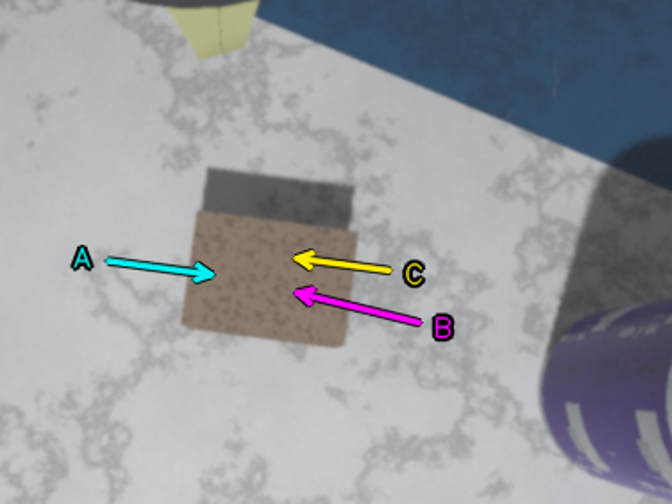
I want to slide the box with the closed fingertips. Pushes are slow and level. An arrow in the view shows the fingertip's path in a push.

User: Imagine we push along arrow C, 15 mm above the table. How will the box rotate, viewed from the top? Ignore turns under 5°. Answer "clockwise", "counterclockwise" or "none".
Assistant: counterclockwise

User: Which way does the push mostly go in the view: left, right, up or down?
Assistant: left

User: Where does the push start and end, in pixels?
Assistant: From [389, 270] to [297, 258]
